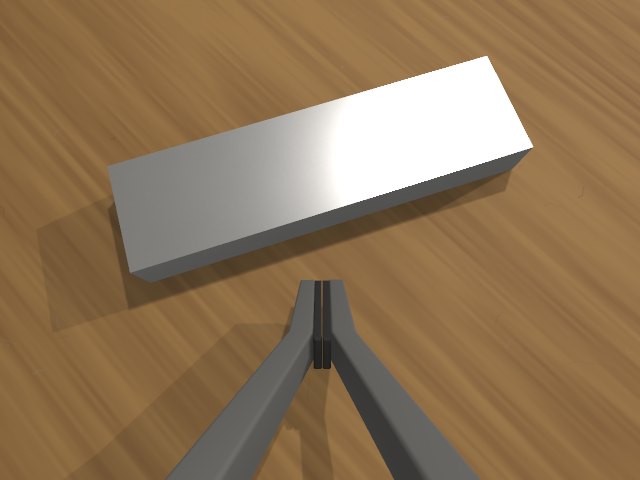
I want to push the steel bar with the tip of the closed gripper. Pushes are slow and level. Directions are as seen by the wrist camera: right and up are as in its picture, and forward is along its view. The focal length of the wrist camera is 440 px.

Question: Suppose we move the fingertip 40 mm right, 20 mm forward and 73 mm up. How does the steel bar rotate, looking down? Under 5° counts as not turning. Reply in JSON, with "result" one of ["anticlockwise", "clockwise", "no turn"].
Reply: {"result": "anticlockwise"}
